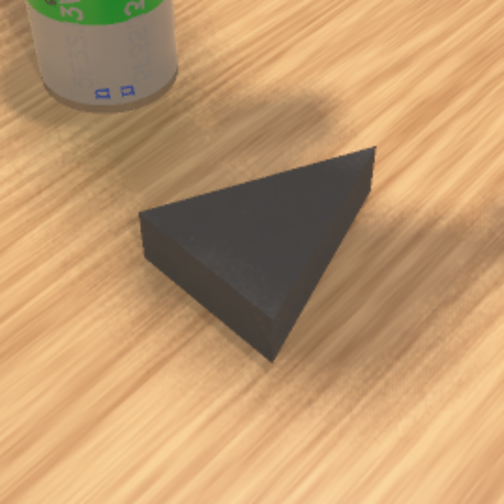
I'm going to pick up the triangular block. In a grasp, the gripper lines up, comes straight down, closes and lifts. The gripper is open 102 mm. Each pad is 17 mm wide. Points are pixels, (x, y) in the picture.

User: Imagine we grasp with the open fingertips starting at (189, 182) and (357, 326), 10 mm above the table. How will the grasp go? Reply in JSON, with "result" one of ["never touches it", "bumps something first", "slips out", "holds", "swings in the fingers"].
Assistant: {"result": "holds"}
